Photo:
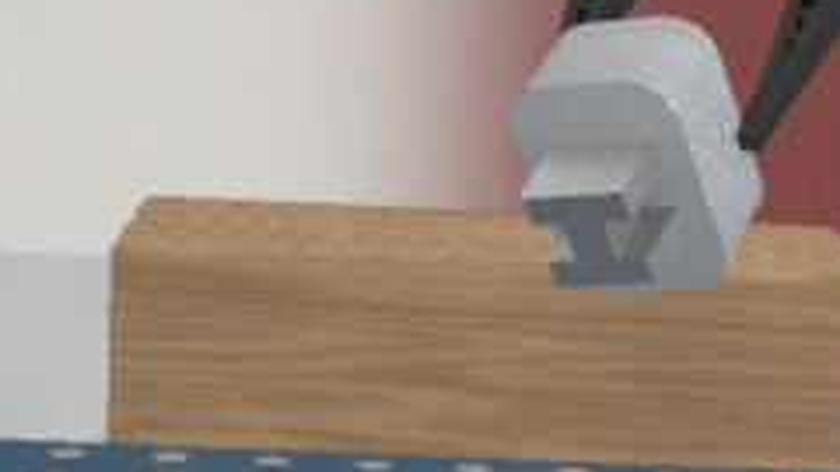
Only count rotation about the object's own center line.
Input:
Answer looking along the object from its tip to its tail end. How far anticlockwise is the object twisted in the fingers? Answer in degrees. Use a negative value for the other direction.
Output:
11.5
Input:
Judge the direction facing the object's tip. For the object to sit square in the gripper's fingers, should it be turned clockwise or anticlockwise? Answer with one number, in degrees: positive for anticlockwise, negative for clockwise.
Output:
-11.5
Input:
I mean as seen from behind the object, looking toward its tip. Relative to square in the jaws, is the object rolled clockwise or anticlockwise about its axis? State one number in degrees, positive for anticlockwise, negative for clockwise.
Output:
-11.5
